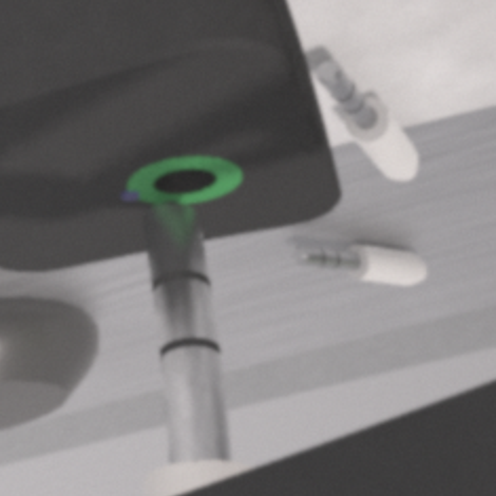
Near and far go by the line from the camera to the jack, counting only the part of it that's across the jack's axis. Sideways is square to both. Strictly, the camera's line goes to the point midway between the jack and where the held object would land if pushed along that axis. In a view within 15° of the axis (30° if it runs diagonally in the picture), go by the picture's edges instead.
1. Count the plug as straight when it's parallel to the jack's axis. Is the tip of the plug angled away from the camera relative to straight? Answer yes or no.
yes
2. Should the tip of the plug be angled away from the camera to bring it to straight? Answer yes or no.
no
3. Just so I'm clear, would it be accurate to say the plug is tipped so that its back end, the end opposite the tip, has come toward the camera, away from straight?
Yes
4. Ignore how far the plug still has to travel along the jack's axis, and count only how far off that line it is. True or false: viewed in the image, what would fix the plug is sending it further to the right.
True
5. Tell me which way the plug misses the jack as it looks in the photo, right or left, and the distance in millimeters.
Left, 2.3 millimeters
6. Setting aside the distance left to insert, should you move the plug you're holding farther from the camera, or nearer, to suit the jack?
Nearer
